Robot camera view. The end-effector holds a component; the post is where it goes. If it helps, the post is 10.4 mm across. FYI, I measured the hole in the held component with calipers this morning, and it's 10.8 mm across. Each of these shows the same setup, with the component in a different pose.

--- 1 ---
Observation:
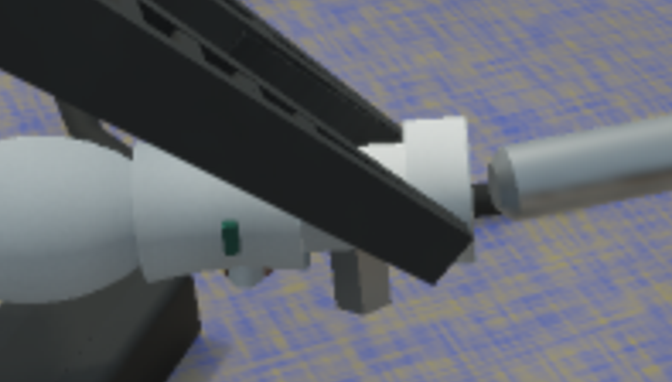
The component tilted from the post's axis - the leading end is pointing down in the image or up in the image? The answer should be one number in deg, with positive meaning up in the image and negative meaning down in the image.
-7
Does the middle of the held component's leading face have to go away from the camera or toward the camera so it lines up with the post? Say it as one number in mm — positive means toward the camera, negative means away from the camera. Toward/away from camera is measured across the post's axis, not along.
0.0
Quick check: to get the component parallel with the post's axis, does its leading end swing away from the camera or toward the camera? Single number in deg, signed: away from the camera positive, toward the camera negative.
12
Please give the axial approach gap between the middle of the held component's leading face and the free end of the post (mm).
3.0 mm

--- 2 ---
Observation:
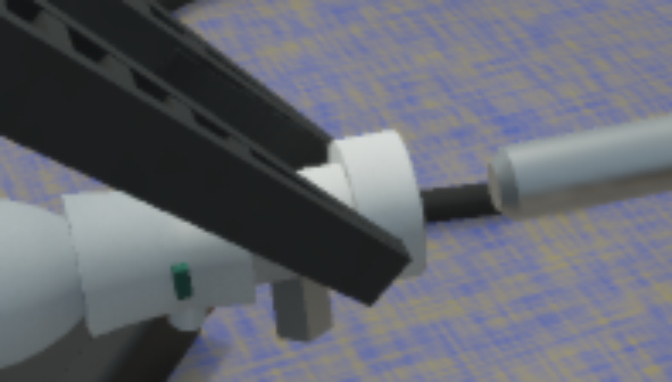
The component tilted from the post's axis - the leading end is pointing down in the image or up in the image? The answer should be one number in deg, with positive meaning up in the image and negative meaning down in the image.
0
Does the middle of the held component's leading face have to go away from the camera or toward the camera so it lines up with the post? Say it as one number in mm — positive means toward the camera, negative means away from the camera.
0.0
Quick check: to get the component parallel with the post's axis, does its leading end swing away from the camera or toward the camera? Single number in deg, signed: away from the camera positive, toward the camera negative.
0
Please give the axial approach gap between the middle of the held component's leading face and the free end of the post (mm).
11.6 mm

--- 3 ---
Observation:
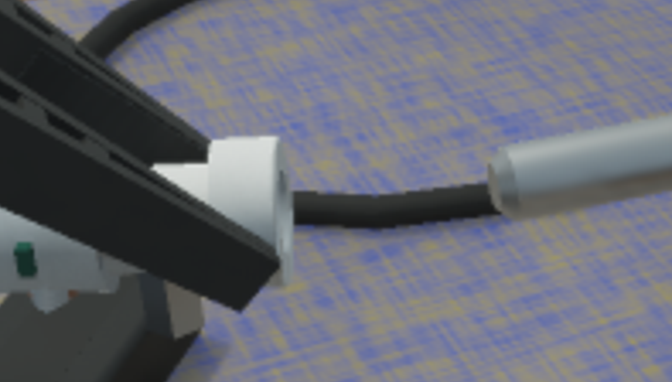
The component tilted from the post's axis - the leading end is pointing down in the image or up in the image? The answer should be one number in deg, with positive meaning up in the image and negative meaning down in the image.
-8
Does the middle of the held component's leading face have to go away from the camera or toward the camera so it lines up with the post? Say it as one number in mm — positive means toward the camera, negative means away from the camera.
-0.6
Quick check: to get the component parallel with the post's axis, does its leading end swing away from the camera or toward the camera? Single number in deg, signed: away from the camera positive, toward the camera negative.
13
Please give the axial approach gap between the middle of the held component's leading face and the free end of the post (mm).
27.5 mm

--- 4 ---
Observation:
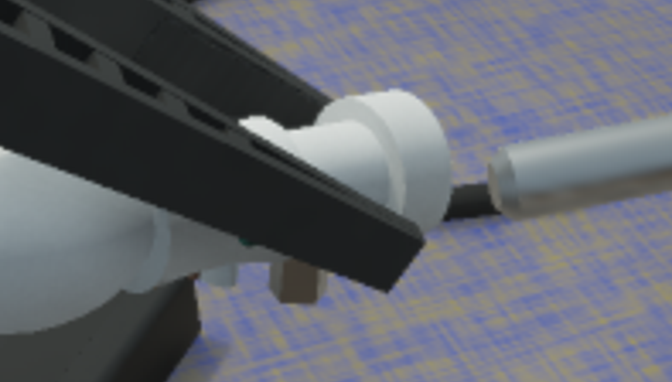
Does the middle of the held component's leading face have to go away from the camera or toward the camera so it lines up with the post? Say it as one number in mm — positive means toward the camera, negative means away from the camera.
1.1
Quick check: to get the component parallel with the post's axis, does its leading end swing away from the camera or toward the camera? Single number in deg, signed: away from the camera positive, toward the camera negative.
-28
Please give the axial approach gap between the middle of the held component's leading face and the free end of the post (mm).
10.7 mm

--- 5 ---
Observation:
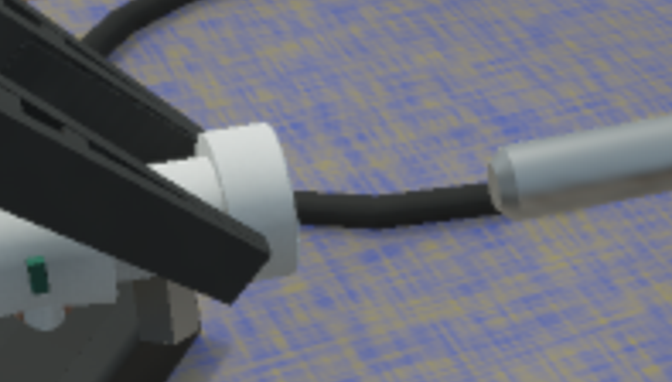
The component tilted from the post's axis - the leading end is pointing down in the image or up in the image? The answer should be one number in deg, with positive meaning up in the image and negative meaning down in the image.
-1
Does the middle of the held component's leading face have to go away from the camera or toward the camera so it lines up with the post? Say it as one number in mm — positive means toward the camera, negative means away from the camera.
-6.1
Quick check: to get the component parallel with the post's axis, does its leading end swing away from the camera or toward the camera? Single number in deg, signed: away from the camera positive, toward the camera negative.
-3
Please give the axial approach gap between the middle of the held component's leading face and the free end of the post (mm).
28.3 mm
